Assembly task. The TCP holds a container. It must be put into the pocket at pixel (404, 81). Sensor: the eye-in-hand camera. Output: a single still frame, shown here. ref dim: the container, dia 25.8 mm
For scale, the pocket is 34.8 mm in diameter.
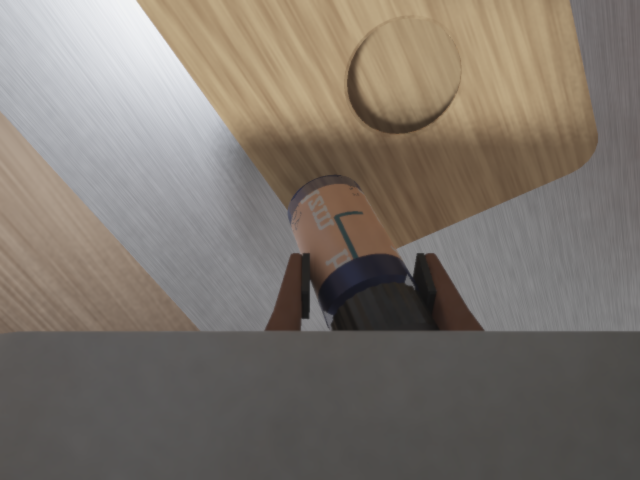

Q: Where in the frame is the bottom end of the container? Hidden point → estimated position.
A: x=324, y=203
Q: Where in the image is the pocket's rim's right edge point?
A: x=462, y=66
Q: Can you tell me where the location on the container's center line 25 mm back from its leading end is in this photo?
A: x=348, y=256
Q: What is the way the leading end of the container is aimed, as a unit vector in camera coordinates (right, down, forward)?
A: [-0.28, -0.67, 0.69]
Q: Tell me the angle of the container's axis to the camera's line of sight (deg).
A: 43
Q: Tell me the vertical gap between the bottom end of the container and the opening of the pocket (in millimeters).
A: 11.3
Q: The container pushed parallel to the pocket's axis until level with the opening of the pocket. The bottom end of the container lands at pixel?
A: x=323, y=186
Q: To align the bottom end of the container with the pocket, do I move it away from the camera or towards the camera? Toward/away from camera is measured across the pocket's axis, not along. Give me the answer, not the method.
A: towards
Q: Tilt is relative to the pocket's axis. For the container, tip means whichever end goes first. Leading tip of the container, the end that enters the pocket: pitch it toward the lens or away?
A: Away
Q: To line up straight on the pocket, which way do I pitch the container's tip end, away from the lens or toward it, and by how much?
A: Away from the lens, 13°
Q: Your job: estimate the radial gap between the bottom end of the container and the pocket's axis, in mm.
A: 43.6
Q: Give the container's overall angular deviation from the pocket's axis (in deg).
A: 18
